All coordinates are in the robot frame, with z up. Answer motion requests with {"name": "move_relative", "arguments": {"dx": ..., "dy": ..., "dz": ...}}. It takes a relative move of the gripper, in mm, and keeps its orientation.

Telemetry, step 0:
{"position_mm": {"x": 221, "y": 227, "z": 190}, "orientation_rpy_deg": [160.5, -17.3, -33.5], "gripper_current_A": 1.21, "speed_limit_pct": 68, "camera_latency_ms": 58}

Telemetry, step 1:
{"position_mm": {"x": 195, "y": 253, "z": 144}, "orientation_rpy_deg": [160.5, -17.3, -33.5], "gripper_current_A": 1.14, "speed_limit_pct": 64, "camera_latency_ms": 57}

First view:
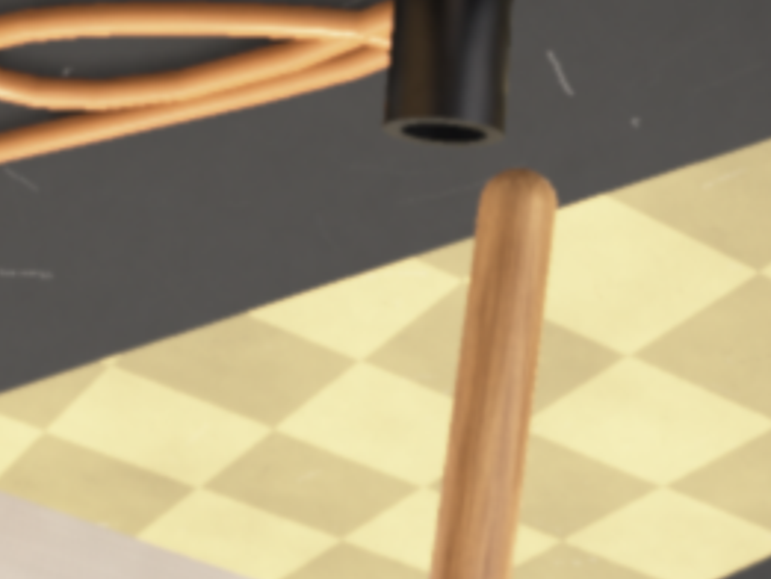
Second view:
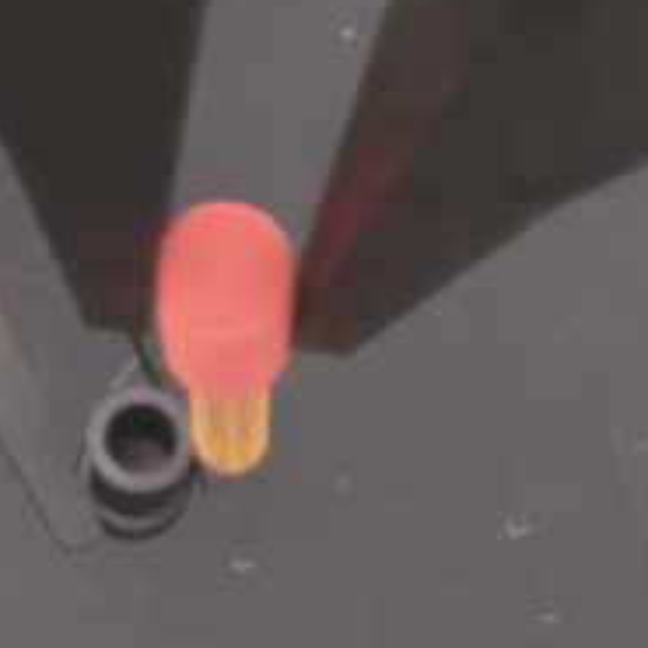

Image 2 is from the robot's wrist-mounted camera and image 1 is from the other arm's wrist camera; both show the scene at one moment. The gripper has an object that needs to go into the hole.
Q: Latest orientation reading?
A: [160.5, -17.3, -33.5]
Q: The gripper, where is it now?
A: {"x": 195, "y": 253, "z": 144}
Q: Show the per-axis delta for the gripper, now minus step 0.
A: {"x": -26, "y": 26, "z": -46}
